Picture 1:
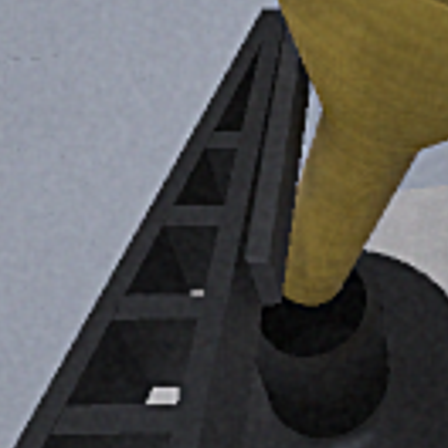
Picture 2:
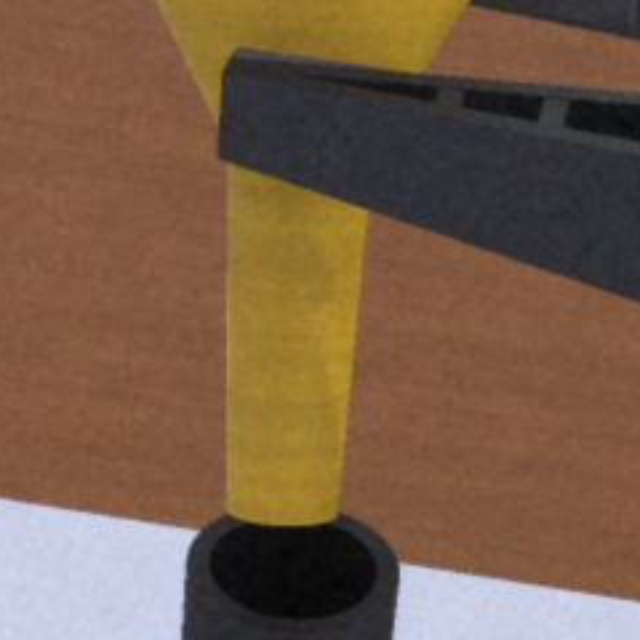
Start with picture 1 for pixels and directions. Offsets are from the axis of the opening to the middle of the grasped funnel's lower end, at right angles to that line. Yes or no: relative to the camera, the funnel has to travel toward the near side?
Yes
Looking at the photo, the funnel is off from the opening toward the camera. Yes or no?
No
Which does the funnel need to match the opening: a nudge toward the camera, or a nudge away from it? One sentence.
It needs a nudge toward the camera.
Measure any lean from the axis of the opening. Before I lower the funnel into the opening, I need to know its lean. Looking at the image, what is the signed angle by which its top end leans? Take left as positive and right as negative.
-21°
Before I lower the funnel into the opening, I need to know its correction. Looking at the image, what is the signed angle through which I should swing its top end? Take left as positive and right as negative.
21°
